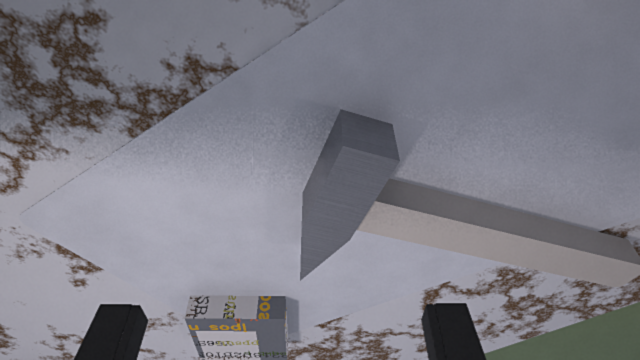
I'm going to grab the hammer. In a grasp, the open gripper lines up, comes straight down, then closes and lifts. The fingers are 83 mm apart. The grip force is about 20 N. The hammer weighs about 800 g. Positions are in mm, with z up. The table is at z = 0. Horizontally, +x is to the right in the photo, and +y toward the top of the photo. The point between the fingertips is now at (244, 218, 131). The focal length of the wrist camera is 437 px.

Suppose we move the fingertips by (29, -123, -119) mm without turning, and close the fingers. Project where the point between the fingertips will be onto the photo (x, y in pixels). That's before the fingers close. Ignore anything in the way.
(345, 244)

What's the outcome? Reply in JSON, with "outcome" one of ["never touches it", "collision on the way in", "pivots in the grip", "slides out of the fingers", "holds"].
{"outcome": "pivots in the grip"}

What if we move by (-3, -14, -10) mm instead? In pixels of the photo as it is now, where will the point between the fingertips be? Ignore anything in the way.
(279, 306)

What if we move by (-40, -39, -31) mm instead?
(197, 292)

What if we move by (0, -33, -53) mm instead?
(295, 239)

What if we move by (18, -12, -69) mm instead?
(336, 179)
